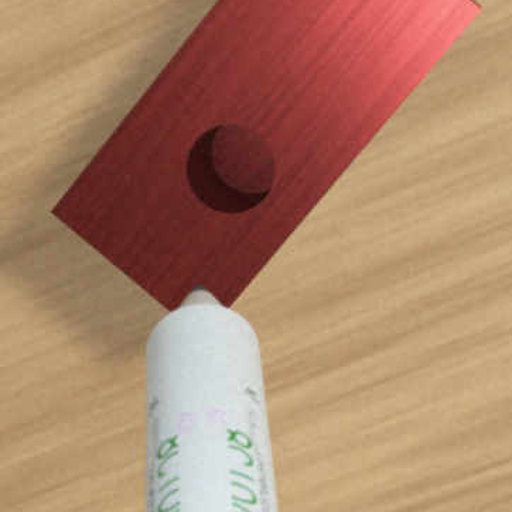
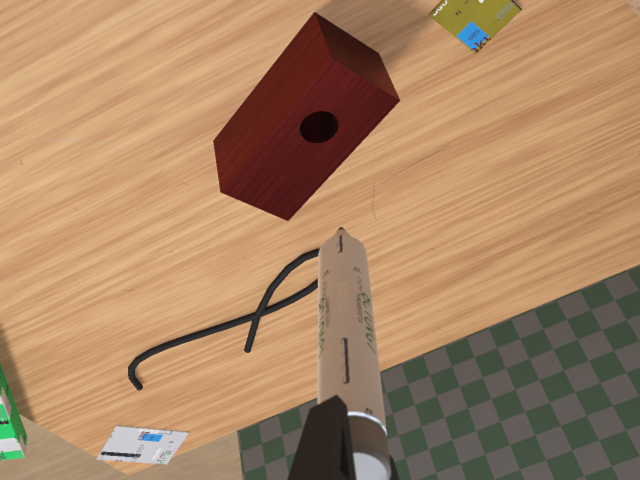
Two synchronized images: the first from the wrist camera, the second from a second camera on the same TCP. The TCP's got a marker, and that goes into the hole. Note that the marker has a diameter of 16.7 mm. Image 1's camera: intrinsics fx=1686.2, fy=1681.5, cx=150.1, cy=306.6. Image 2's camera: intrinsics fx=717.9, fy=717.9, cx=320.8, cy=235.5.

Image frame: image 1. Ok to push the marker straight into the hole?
No. Swing the marker's tail end 10 degrees left and 18 degrees up in the image, pivoting on its leading end. Shift the marker 6 mm left and 11 mm up in the image. Then push it straight in.
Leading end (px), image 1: [199, 289]
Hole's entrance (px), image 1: [230, 169]
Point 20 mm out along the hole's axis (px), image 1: [215, 180]
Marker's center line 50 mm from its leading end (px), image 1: [209, 469]
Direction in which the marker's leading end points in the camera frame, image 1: [0.00, -0.48, 0.88]
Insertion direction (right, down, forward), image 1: [0.19, -0.19, 0.96]
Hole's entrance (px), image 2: [319, 127]
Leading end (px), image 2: [341, 228]
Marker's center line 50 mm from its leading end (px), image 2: [345, 305]
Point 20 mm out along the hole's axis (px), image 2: [327, 155]
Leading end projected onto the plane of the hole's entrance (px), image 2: [306, 109]
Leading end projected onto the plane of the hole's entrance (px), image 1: [259, 222]
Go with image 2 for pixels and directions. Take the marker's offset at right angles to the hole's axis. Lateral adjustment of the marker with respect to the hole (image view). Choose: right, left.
Right
